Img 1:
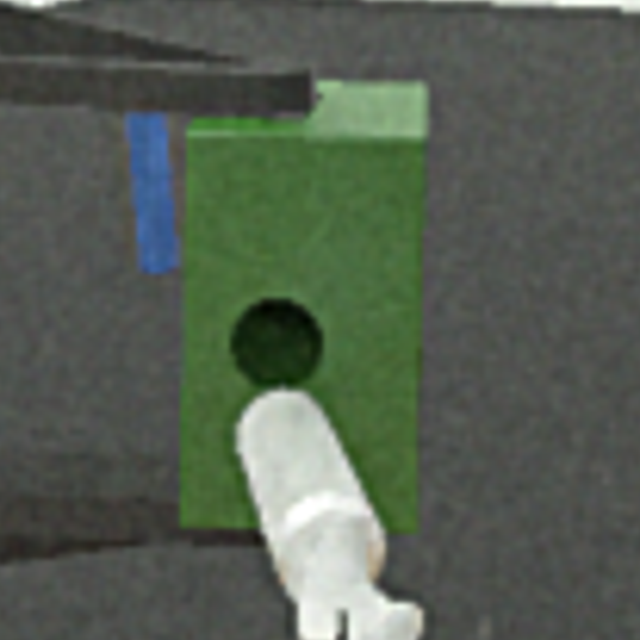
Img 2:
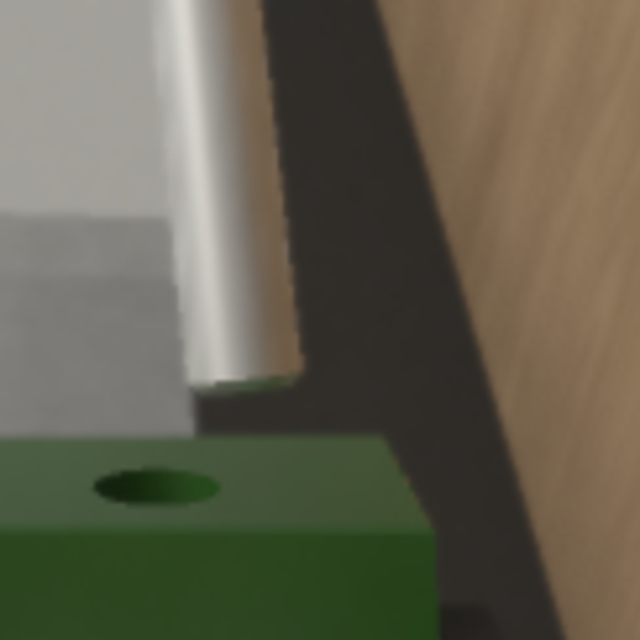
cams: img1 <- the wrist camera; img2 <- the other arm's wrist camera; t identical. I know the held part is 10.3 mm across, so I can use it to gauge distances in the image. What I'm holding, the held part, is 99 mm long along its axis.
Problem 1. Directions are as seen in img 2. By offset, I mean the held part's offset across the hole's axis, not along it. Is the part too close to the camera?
No.

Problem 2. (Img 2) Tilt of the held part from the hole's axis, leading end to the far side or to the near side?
Near side

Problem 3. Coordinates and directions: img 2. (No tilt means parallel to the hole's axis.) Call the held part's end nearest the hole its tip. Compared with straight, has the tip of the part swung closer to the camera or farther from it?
closer

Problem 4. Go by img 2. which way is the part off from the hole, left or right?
right
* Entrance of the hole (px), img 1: (277, 343)
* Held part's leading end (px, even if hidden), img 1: (282, 433)
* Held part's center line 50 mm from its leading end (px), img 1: (338, 573)
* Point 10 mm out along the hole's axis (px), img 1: (270, 370)
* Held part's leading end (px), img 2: (245, 388)
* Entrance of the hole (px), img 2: (156, 486)
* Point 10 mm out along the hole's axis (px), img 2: (156, 367)
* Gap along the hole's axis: 7.9 mm
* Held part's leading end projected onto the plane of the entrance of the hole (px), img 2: (246, 482)
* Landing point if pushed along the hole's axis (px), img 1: (287, 410)

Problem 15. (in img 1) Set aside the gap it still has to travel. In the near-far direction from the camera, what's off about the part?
It's too far from the camera.

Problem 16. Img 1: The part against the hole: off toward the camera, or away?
away
